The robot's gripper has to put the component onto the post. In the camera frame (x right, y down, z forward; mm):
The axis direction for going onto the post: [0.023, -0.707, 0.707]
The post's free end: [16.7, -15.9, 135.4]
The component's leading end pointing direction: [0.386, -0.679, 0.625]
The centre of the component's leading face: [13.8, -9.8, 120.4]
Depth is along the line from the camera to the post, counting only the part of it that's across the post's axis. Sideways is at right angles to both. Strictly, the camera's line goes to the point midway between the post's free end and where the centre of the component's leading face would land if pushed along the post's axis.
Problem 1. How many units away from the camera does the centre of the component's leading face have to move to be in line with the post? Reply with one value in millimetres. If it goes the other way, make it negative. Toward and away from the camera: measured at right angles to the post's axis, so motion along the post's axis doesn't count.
6.7
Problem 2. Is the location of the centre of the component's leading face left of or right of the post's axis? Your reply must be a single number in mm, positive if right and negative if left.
-1.5
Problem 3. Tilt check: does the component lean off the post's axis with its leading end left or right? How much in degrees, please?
21° right
